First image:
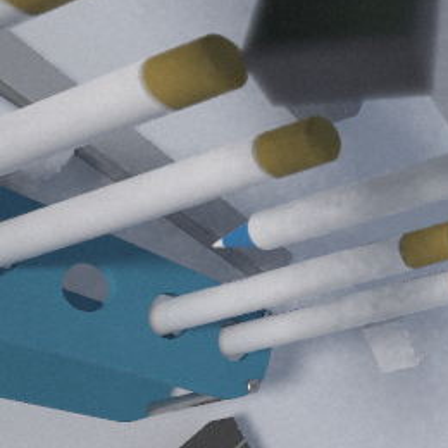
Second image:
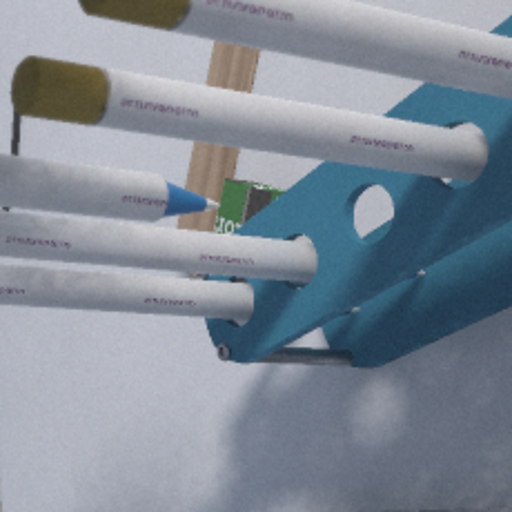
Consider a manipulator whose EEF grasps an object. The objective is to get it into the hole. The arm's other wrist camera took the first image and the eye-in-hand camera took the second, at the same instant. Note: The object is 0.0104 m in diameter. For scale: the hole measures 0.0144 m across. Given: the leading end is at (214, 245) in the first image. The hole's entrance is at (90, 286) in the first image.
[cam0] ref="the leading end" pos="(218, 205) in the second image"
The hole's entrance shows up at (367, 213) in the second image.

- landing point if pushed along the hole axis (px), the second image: (367, 223)
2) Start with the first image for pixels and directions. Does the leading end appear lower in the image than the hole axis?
no
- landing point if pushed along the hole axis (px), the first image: (96, 280)
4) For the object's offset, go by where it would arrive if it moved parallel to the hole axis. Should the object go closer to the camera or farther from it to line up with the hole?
Closer
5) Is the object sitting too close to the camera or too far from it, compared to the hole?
Too far
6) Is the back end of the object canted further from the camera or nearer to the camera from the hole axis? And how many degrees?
0°
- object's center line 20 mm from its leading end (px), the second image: (139, 196)
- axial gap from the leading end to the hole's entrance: 42.3 mm
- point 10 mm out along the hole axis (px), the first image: (117, 278)
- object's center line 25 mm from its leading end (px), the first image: (290, 222)
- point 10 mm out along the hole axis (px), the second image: (334, 209)
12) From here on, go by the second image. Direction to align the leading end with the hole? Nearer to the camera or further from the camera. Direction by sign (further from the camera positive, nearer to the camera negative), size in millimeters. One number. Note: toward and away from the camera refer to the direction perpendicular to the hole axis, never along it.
0.4
